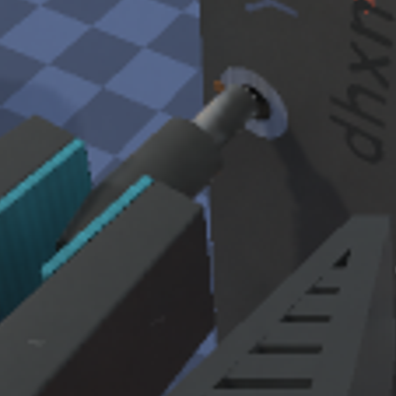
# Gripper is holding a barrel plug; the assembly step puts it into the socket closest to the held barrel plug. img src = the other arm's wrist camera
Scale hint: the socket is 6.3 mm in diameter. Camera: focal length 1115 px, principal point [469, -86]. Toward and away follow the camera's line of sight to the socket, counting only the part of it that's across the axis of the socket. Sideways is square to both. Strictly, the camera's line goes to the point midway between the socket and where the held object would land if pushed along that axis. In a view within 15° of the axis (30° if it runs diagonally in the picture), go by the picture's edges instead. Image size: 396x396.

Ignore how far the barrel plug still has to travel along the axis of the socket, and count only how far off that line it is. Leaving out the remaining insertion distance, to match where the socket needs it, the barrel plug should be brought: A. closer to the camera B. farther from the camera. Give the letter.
B

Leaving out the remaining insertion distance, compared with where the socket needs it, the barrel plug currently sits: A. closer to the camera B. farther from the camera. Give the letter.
A

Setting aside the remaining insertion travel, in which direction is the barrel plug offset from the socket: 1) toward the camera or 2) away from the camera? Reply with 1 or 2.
1

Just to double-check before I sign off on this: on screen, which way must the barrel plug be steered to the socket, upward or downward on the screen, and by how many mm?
Downward, 1.4 mm
